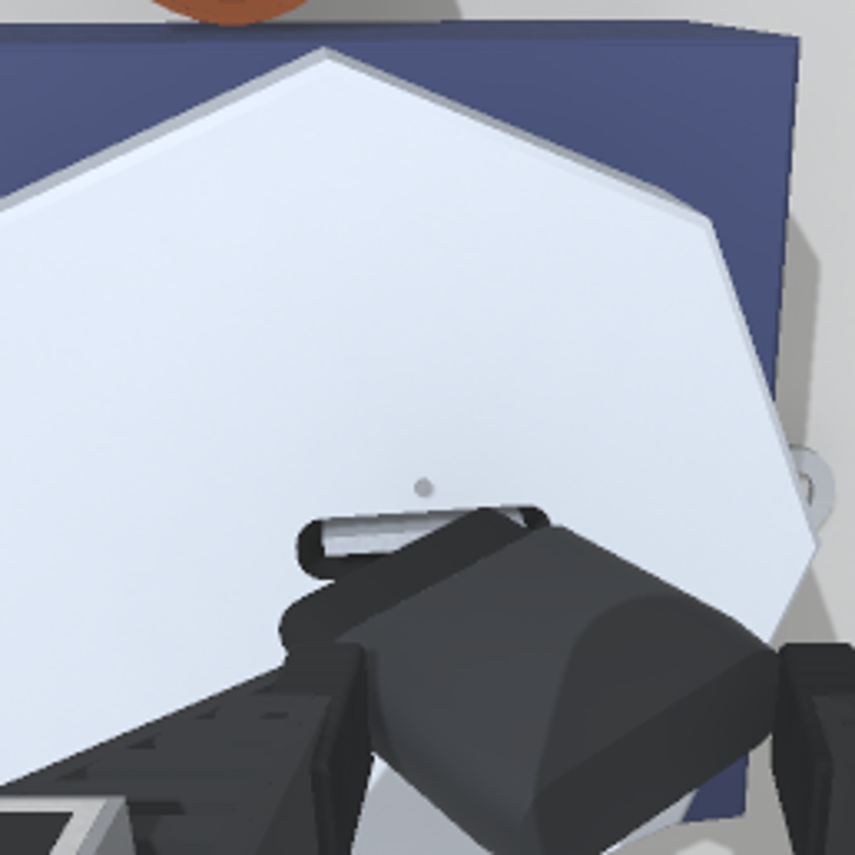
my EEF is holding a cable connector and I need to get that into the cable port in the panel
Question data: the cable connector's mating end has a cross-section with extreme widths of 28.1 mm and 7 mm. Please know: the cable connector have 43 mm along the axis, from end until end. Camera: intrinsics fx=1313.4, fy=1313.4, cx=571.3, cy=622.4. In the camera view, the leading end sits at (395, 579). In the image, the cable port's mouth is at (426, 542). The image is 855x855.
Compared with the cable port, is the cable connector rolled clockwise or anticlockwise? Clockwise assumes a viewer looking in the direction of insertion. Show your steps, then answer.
Across its leading end, its midline runs from (280, 640) to (501, 524)
Matched to the cable port, that would run from (275, 616) to (503, 546)
So it's rolled about 11° anticlockwise
Answer: Anticlockwise
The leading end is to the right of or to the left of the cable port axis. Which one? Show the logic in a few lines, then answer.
Leading end at (395, 579), cable port at (426, 542)
Gap along the axis ≈ 8.3 mm
Pushed straight in, it lands at (390, 549)
Its miss has a component of 35.9 px to the left
Scale that way ≈ 9.01 px/mm
Offset = 35.9 / 9.01 = 4.0 mm
Answer: Left
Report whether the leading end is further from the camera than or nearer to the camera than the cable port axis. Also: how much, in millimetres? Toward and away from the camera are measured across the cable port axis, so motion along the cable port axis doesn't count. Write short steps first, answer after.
Leading end at (395, 579), cable port at (426, 542)
Gap along the axis ≈ 8.3 mm
Pushed straight in, it lands at (390, 549)
Its miss has a component of 0.0 px further from the camera
Scale that way ≈ 8.25 px/mm
Offset = 0.0 / 8.25 = 0.0 mm
Answer: 0.0 mm
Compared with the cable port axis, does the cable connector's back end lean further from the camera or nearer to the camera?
Further
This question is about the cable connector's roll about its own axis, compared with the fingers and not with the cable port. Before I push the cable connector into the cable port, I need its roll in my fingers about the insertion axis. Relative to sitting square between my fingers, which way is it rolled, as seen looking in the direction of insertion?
Counterclockwise
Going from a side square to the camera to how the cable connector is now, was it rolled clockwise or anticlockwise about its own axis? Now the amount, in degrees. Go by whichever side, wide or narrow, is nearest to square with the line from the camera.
34° clockwise
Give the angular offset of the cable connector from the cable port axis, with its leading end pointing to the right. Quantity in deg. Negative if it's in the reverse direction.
-27
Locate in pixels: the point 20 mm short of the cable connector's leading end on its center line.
(505, 654)
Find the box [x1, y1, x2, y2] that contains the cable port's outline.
[295, 505, 551, 580]
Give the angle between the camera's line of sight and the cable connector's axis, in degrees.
39
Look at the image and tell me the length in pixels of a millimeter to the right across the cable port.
9.0
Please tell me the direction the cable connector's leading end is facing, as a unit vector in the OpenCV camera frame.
[-0.61, -0.38, 0.69]
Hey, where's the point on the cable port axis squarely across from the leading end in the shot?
(433, 572)
